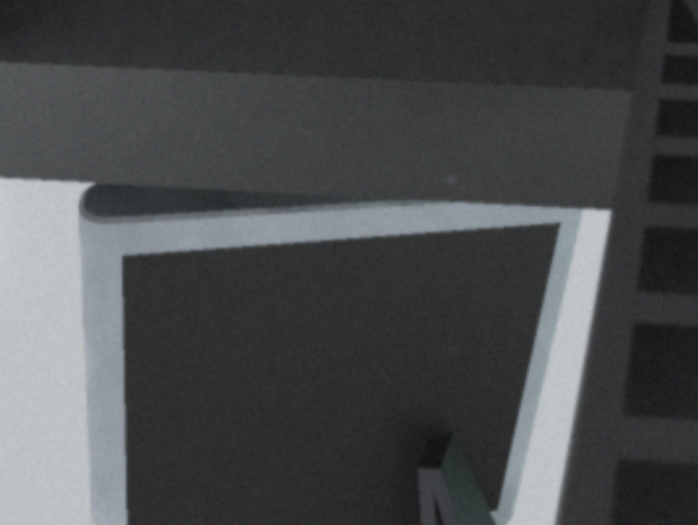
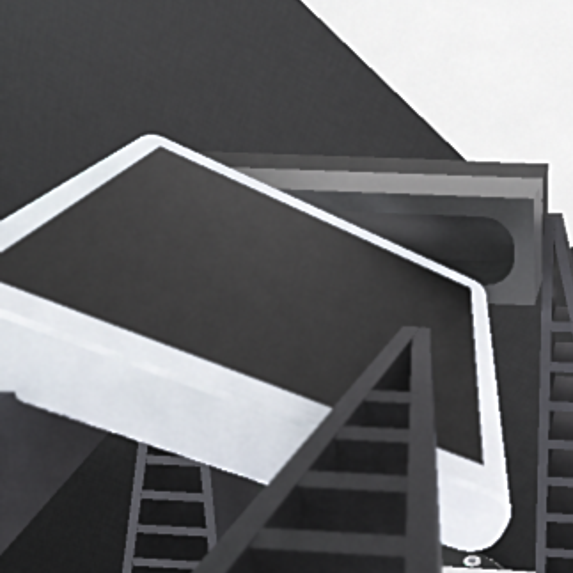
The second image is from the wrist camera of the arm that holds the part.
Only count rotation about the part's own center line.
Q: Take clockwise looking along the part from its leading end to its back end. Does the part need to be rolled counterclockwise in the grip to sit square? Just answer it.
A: No
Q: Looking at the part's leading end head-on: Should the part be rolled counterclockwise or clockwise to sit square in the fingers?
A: Clockwise
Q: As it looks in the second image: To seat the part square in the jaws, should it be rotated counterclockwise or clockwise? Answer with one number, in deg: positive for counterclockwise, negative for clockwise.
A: 28
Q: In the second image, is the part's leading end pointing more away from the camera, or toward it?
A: Away
